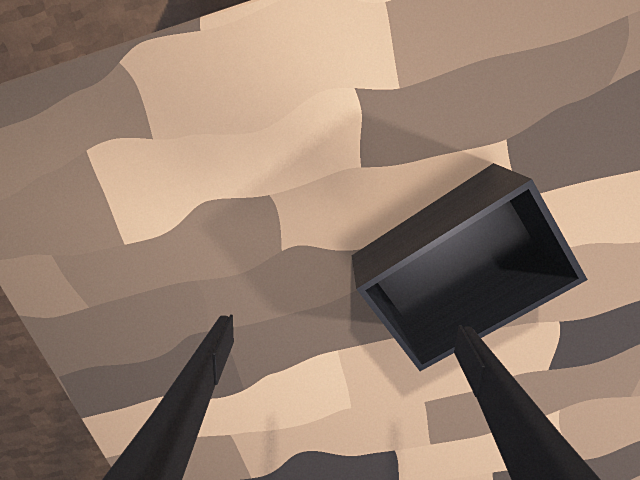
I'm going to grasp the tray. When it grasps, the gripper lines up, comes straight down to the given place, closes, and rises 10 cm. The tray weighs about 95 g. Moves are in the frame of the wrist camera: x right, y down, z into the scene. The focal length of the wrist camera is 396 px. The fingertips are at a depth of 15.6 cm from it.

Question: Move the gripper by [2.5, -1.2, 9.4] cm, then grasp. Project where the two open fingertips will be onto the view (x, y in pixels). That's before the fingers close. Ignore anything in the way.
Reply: [305, 276] and [444, 282]

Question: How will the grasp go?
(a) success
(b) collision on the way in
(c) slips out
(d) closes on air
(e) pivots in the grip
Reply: a
